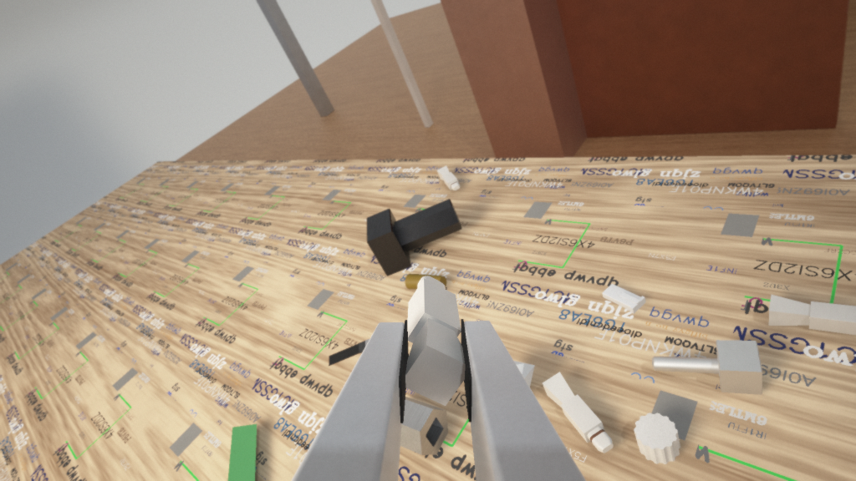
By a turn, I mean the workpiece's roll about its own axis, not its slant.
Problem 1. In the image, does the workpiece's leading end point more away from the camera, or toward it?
away
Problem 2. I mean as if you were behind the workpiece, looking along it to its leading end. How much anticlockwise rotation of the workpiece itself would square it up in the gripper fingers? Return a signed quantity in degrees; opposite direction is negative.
31
